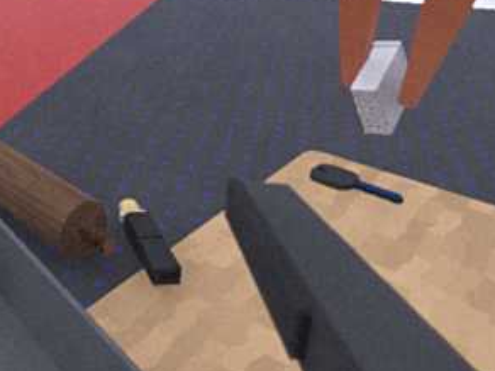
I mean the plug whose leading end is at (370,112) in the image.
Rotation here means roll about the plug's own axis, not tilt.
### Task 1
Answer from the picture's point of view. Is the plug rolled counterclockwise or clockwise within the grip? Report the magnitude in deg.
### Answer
22 degrees counterclockwise
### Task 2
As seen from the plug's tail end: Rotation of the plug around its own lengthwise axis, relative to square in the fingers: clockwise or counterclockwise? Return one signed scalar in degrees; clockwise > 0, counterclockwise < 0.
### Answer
22
